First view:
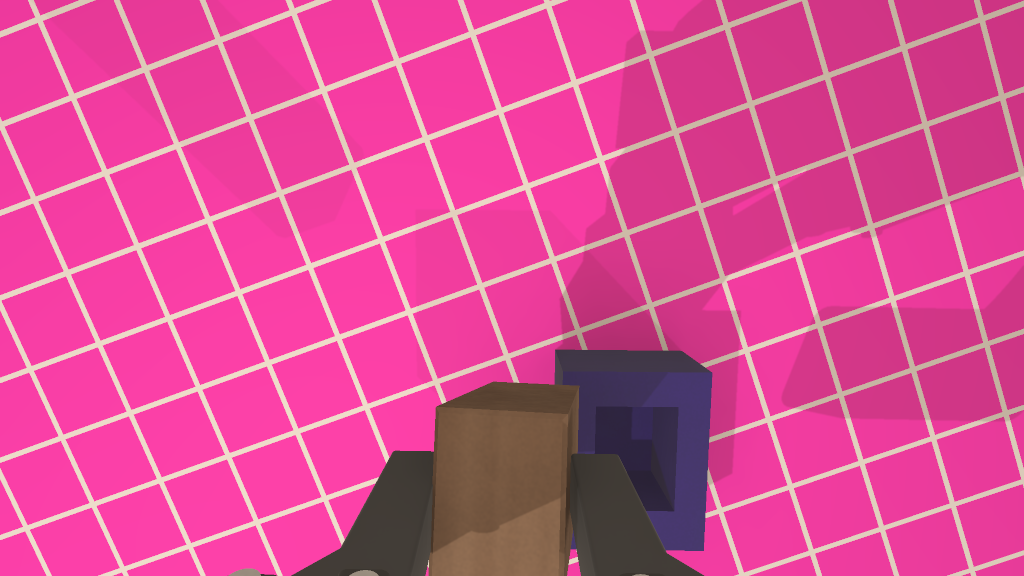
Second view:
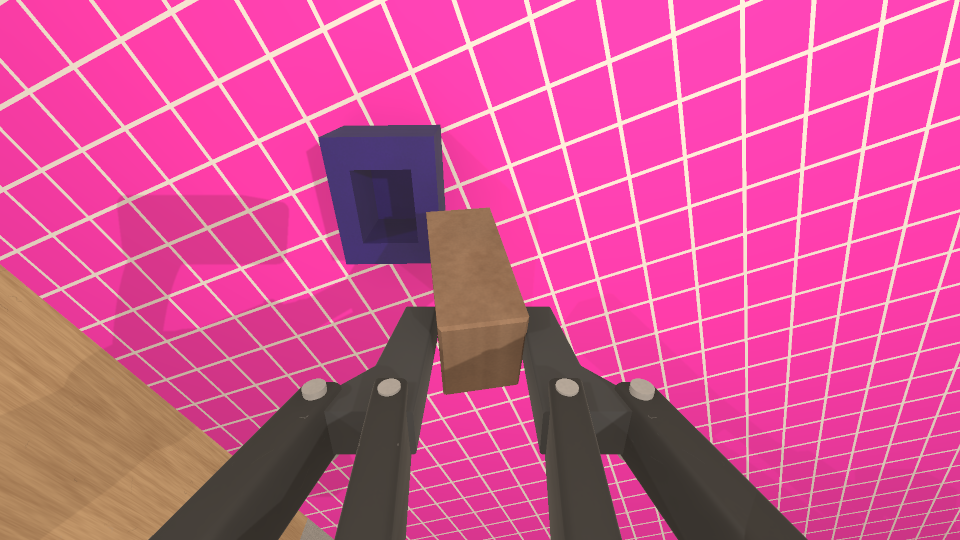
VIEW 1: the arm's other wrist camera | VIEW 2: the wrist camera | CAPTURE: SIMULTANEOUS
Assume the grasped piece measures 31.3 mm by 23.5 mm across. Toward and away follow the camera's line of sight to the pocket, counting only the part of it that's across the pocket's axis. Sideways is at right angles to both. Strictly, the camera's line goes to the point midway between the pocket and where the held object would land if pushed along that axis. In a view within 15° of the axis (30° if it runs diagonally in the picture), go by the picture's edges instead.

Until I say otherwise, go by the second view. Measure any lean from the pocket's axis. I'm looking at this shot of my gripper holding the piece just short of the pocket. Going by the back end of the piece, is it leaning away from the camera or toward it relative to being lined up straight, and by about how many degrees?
Away from the camera, 7°
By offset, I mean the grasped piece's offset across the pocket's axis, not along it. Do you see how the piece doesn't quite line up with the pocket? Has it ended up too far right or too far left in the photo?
It's ended up too far right.
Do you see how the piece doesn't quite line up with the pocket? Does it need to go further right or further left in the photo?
It needs to go further left.
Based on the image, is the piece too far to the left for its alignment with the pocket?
No
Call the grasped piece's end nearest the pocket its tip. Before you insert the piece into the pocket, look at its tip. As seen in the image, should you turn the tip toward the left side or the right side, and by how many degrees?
The right side, 12 degrees
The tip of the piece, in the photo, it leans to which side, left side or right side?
left
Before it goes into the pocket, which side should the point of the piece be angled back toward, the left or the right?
It should be angled back toward the right.
